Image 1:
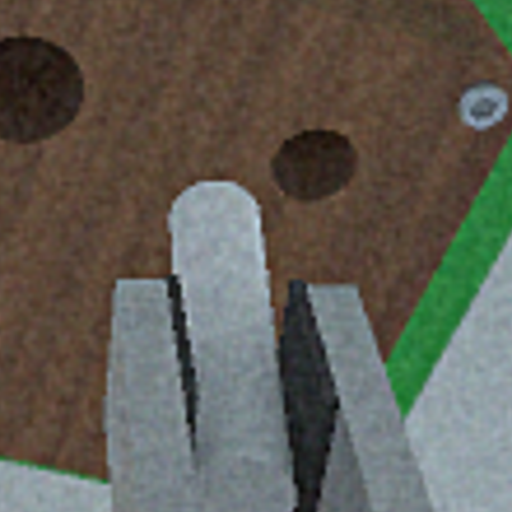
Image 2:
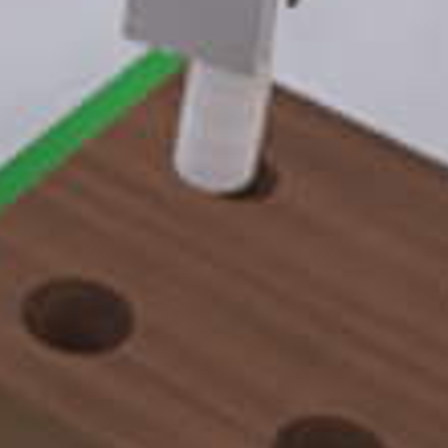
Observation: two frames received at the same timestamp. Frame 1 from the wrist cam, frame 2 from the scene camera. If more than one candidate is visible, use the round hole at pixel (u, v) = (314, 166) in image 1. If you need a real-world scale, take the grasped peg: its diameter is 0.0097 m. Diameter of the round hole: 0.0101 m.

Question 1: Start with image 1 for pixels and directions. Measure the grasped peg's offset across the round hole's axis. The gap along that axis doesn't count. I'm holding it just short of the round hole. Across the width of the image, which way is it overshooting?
To the left.
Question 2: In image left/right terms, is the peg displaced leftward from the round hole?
Yes
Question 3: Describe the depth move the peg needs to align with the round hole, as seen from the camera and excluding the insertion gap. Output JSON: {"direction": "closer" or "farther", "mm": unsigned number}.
{"direction": "farther", "mm": 5.1}
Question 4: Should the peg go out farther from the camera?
Yes
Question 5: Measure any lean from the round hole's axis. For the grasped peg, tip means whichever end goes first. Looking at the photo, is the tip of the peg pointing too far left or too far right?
It's pointing too far right.
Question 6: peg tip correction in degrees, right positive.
-5
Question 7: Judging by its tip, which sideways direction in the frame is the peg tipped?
Right
